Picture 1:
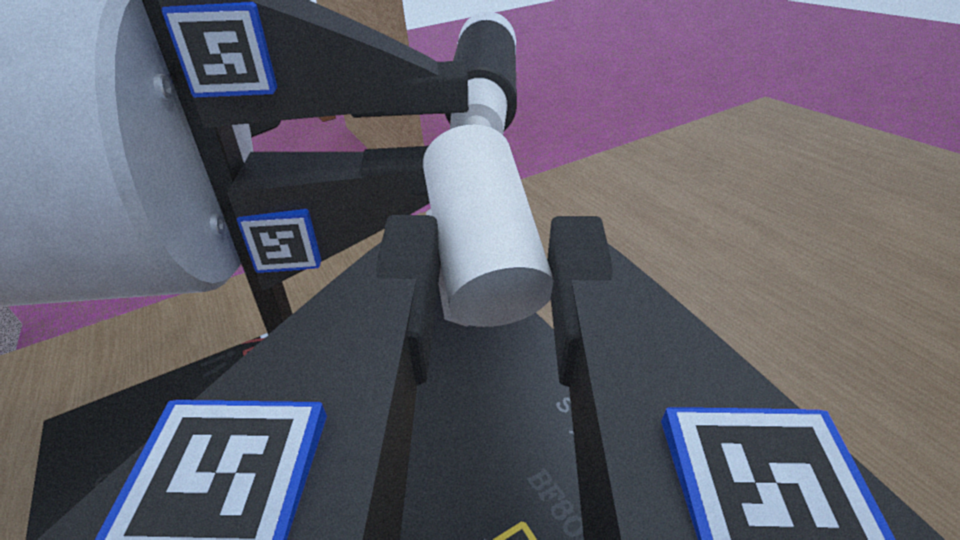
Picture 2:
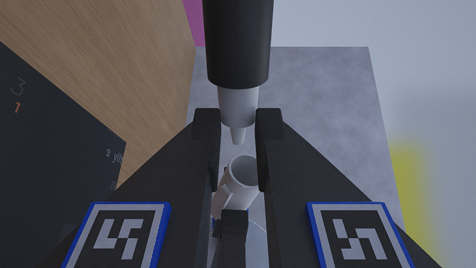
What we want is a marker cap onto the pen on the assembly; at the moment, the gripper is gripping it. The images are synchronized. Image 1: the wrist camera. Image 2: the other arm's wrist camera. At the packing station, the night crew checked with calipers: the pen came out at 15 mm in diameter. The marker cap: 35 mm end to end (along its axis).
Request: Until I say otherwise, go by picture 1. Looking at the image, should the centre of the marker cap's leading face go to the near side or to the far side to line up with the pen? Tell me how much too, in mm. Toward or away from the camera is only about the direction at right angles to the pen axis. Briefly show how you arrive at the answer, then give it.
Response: Picture 1: leading end at (467, 159), pen at (474, 149)
Picture 2: leading end at (248, 170), pen at (237, 141)
Let g be the gap along the axis, d the offset away from picture 1's camera, and s the offset to the right in picture 1
s ≈ -1.3 mm
In picture 1 it looks 2.3 mm out along the axis: 0.43 g + 0.9 d + 0.01 s = 2.3
In picture 2 it looks 12.2 mm out along the axis: 0.81 g + 0.08 d - 0.59 s = 12.2
Solving: g = 14.5 mm, d = -4.4 mm
Answer: far side, 4.4 mm
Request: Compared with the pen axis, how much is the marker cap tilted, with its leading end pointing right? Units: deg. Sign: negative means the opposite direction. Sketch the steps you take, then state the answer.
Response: Leading end at (467, 159)
30 mm back along its center line: (497, 277)
If it were straight, that would be at (454, 243)
The difference has a component of 47.4 px right
At about 5.94 px/mm, that's 47.4 / 5.94 = 8.0 mm
Its rear end leans asin(8.0 / 30) = 15° that way, so its leading end points left
Answer: -15
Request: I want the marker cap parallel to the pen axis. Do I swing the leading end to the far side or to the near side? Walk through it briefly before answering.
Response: Leading end at (467, 159)
30 mm back along its center line: (497, 277)
If it were straight, that would be at (454, 243)
The difference has a component of 34.8 px to the far side
At about 4.71 px/mm, that's 34.8 / 4.71 = 7.4 mm
Its rear end leans asin(7.4 / 30) = 14° that way, so its leading end points to the near side
Answer: far side
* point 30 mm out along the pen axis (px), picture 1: (465, 218)
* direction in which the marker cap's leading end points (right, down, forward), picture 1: [-0.19, -0.80, 0.56]
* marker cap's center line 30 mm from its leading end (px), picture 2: (230, 201)
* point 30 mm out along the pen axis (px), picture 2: (237, 193)
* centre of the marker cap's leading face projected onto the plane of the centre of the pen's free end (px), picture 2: (249, 142)
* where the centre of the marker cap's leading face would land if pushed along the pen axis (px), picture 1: (471, 130)
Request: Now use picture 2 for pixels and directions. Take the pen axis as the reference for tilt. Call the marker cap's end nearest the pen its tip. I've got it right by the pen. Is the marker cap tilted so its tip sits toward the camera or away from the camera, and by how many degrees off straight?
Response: Tip toward the camera, 13°
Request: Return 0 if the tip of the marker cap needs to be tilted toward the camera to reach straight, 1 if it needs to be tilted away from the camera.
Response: 1
